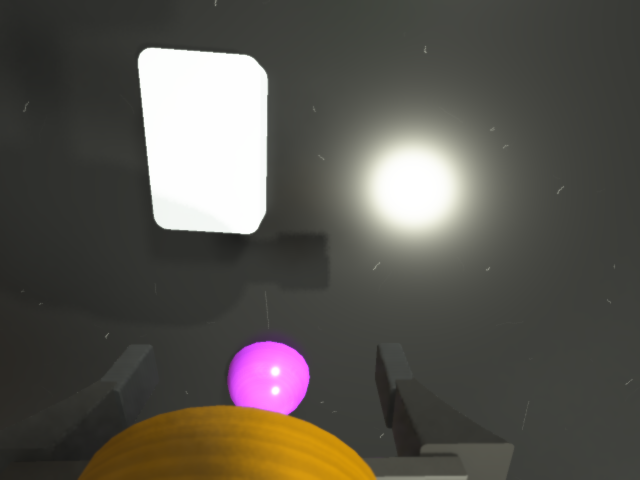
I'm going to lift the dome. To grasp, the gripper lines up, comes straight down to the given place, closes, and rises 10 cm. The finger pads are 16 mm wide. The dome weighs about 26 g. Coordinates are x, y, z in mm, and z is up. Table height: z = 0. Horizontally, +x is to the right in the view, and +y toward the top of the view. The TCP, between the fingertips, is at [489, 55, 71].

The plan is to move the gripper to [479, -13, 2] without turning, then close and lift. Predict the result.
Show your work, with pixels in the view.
Open fingertips: [203, 375] and [337, 374]
Their height above the table: 2 mm
Way in: clear.
The fingers overlap it by 25 mm from their tips.
Width at the pads: 54 mm
Once gripped, the pads press on it about 5° from head-on.
Weight: about 26 g
Center of mass: [267, 386], 2 mm horizontally from the middle of where it's gripped
The pads can hold that.
Answer: It's held firmly, and lifts cleanly.

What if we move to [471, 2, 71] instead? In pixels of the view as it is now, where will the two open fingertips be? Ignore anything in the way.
[135, 457] and [330, 455]

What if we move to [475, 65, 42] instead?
[151, 304] and [338, 304]

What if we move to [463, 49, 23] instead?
[150, 313] and [313, 313]

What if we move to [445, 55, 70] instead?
[51, 361] and [269, 360]
